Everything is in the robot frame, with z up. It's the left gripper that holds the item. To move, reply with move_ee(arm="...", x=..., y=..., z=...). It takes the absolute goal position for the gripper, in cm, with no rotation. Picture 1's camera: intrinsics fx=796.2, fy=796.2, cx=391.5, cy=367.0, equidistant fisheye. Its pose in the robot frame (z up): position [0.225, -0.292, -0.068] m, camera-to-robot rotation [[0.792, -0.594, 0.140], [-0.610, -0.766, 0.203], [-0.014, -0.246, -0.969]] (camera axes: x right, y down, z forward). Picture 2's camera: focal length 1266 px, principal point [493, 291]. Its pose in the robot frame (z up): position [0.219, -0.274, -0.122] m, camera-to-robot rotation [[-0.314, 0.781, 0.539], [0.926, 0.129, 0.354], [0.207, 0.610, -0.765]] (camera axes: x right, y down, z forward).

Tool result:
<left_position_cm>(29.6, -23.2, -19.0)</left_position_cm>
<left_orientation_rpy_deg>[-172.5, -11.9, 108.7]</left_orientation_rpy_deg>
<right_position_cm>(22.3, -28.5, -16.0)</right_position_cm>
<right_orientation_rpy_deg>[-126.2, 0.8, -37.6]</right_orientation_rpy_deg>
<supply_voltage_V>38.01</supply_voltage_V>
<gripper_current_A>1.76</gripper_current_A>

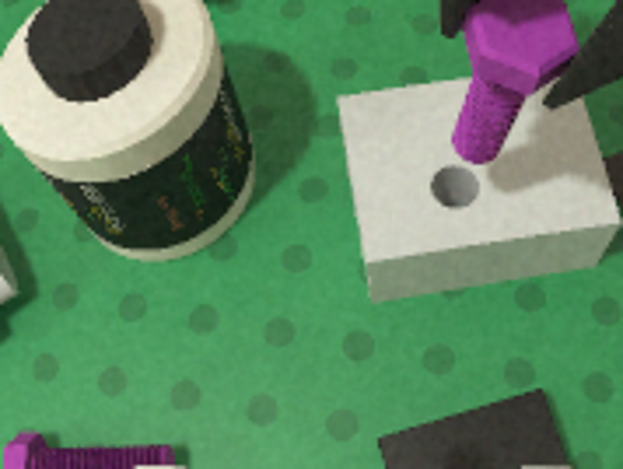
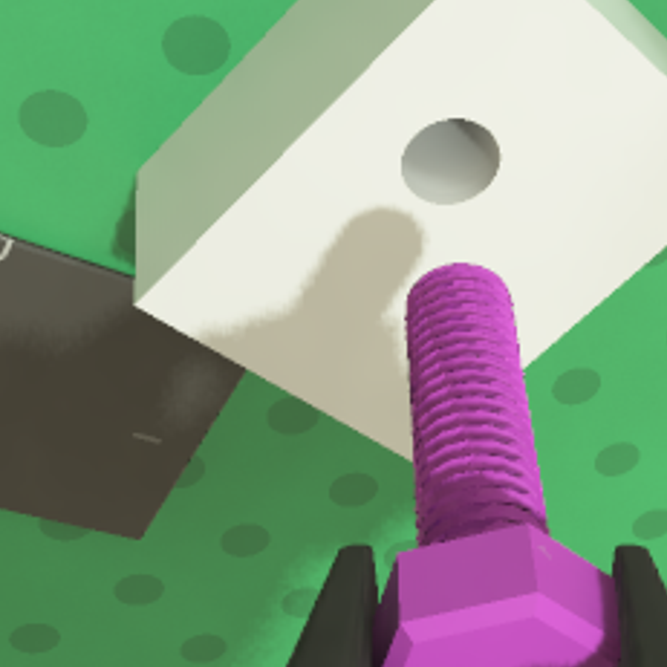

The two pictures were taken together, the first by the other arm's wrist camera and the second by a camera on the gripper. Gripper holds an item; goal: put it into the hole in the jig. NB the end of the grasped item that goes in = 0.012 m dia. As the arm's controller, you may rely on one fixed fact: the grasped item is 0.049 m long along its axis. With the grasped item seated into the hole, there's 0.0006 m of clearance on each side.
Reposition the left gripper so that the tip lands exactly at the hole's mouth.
move_ee(arm="left", x=29.6, y=-22.7, z=-22.1)
